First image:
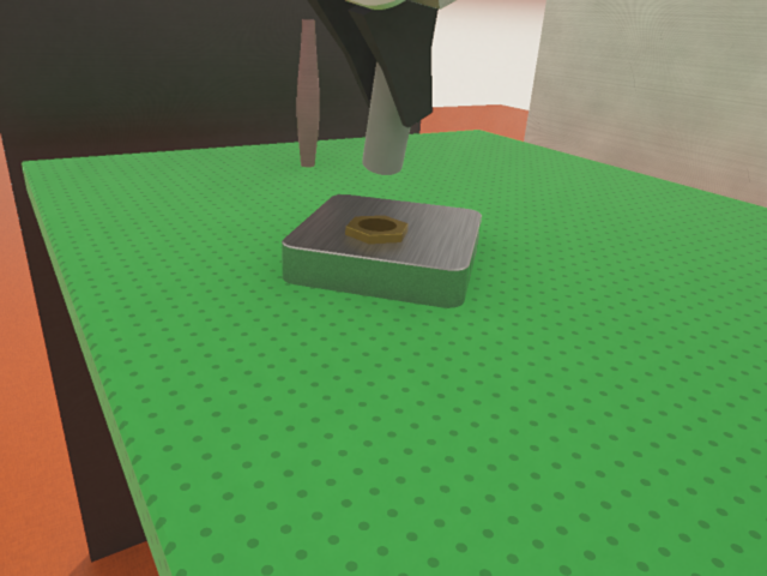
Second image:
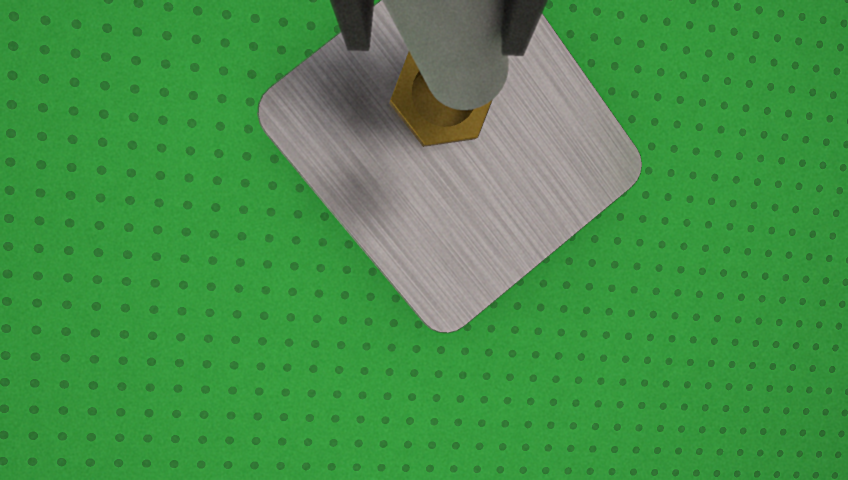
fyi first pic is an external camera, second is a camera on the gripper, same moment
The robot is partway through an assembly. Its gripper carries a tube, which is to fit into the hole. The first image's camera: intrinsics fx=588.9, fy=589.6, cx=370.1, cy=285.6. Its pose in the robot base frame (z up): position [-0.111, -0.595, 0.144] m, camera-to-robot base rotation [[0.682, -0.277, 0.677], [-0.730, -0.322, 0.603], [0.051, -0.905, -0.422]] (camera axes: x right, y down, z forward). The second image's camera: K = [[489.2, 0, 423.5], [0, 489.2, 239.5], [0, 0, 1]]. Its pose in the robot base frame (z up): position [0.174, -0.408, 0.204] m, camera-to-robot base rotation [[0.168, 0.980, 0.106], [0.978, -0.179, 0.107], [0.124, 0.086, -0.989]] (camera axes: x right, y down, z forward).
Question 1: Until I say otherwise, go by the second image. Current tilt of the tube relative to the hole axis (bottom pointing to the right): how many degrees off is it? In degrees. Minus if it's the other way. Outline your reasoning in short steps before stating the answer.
Bottom at (466, 68)
30 mm back along its center line: (451, 16)
If it were straight, that would be at (494, 33)
The difference has a component of 41.5 px to the left
At about 4.43 px/mm, that's 41.5 / 4.43 = 9.4 mm
Its rear end leans asin(9.4 / 30) = 18° that way, so its bottom points to the right
Answer: 18

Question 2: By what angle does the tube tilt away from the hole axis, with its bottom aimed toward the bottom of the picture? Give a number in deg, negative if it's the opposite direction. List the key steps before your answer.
Bottom at (466, 68)
30 mm back along its center line: (451, 16)
If it were straight, that would be at (494, 33)
The difference has a component of 17.5 px toward the top of the picture
At about 4.67 px/mm, that's 17.5 / 4.67 = 3.7 mm
Its rear end leans asin(3.7 / 30) = 7° that way, so its bottom points toward the bottom of the picture
Answer: 7

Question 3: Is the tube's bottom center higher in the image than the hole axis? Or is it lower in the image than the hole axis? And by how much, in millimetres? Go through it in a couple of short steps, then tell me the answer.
Bottom at (466, 68), hole at (444, 93)
Gap along the axis ≈ 36.8 mm
Pushed straight in, it lands at (444, 95)
Its miss has a component of 2.7 px toward the bottom of the picture
Scale that way ≈ 2.87 px/mm
Offset = 2.7 / 2.87 = 0.9 mm
Answer: 0.9 mm lower
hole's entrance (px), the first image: (377, 224)
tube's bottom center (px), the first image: (382, 163)
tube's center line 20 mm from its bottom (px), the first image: (387, 132)
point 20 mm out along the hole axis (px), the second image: (455, 79)
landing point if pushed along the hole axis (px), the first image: (378, 224)

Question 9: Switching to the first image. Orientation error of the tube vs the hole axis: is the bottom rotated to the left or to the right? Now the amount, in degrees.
6 deg left

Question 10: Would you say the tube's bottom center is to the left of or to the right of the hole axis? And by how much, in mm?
0.7 mm right

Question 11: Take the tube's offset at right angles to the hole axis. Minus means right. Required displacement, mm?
0.7 mm
